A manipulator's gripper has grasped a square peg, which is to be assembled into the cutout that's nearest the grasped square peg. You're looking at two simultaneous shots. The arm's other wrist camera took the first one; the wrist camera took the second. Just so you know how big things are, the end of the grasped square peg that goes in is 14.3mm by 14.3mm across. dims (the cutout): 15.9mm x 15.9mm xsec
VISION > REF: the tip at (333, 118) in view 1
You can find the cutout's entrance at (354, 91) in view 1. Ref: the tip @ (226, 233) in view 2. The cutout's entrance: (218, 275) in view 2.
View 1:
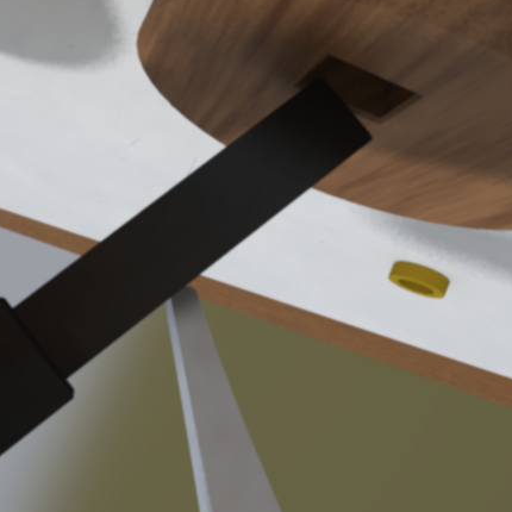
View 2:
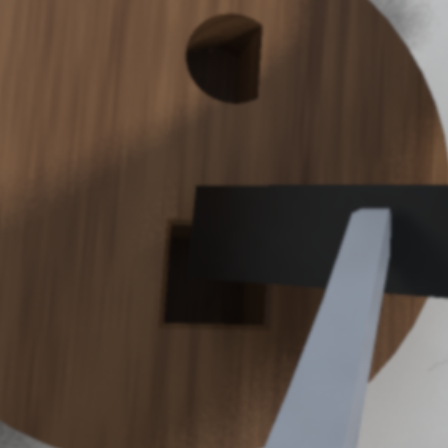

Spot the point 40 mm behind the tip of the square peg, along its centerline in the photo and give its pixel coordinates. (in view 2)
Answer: (401, 241)
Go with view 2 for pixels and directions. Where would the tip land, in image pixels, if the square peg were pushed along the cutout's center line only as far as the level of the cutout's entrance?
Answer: (223, 235)
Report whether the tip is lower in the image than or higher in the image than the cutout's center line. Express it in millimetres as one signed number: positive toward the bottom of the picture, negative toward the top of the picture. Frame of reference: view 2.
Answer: -6.5
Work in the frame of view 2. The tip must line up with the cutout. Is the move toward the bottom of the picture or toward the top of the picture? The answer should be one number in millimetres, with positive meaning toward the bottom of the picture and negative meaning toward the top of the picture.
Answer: 6.5
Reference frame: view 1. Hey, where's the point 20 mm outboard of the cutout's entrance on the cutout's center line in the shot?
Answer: (311, 192)
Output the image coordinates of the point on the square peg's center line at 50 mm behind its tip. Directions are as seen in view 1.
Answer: (120, 282)
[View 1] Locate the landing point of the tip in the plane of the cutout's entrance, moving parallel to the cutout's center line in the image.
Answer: (340, 101)
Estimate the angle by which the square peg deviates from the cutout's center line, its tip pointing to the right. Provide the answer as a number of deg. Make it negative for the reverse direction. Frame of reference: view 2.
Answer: -28
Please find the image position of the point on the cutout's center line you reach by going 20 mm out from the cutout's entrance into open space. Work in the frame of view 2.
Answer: (239, 268)
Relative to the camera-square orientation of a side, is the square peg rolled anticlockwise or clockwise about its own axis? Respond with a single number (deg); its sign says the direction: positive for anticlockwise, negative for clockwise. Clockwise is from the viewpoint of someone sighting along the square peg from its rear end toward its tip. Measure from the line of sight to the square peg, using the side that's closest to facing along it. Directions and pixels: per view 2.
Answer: -2
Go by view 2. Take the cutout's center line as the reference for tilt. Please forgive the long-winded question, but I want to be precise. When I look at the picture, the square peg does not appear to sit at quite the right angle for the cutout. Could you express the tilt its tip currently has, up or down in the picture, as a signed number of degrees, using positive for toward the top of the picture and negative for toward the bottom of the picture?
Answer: +5°
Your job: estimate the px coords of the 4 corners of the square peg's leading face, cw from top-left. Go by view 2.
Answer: (196, 190), (262, 198), (254, 274), (188, 271)
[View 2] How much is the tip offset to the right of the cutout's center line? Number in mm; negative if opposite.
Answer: 0.3
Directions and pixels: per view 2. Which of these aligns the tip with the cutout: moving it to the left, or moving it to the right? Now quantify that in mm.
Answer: left, 0.3 mm
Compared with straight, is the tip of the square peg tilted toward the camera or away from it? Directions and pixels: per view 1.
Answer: The tip is tilted 11° away from the camera.
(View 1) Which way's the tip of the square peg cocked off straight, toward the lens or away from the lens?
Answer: Away
